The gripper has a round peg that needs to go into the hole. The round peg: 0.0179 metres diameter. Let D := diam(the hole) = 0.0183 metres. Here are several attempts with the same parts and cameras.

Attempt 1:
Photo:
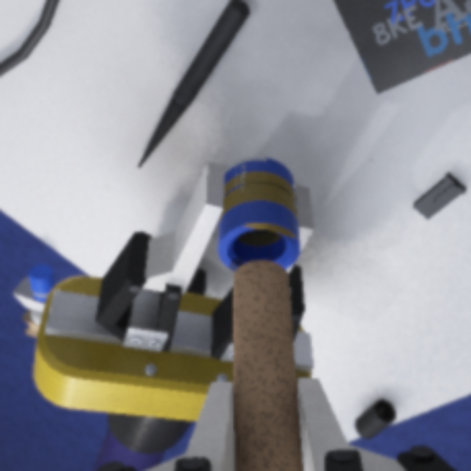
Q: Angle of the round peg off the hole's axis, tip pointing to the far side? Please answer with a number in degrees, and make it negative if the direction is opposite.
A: 0
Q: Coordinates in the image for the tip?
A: (260, 277)
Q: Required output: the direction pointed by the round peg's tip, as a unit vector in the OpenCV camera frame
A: [-0.05, -0.80, 0.59]

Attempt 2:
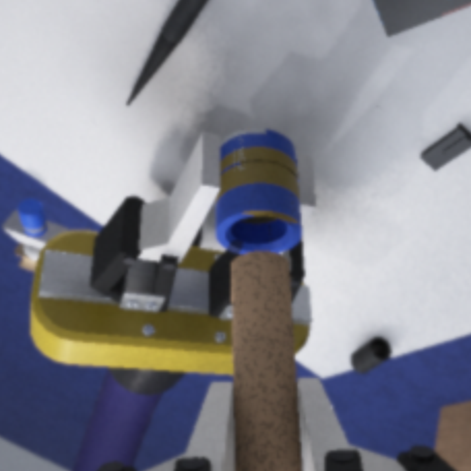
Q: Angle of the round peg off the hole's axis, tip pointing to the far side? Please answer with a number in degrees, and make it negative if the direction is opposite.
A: 0
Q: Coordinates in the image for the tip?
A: (260, 265)
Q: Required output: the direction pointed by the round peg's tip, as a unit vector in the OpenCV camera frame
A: [-0.05, -0.90, 0.44]

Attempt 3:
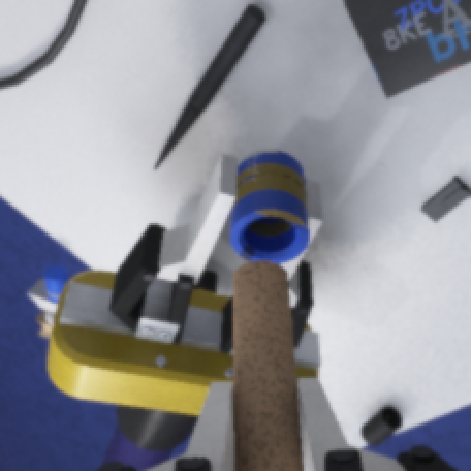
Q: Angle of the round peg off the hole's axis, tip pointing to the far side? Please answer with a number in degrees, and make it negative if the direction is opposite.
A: -2
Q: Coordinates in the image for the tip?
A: (260, 277)
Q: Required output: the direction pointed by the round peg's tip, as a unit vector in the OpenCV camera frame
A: [-0.05, -0.80, 0.59]

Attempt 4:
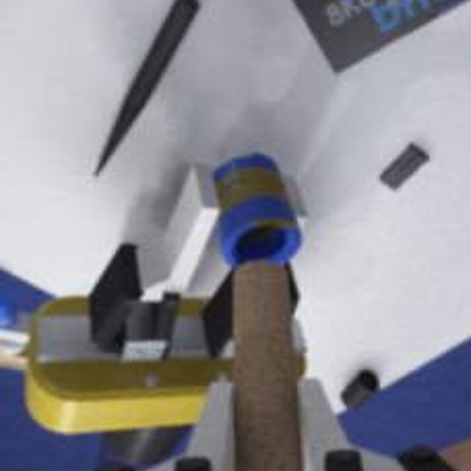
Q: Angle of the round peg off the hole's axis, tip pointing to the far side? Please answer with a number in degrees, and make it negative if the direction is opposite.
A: 3
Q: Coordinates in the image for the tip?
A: (260, 277)
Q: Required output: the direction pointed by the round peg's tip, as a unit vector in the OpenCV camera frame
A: [-0.05, -0.80, 0.59]

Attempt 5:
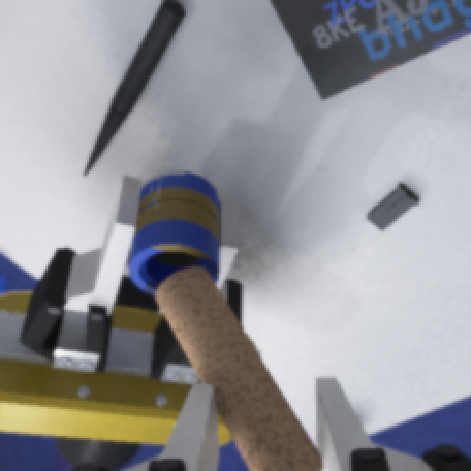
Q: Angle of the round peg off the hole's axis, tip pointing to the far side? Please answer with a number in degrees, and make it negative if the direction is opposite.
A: -2
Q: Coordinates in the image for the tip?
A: (182, 286)
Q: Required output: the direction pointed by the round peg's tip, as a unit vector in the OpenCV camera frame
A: [-0.51, -0.76, 0.41]

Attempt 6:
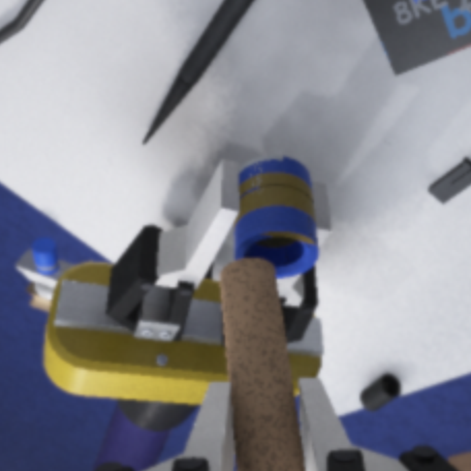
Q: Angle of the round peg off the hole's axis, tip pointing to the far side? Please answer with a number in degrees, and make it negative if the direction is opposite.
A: 2
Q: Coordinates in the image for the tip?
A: (247, 274)
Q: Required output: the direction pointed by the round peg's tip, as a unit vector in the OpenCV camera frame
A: [-0.13, -0.83, 0.54]
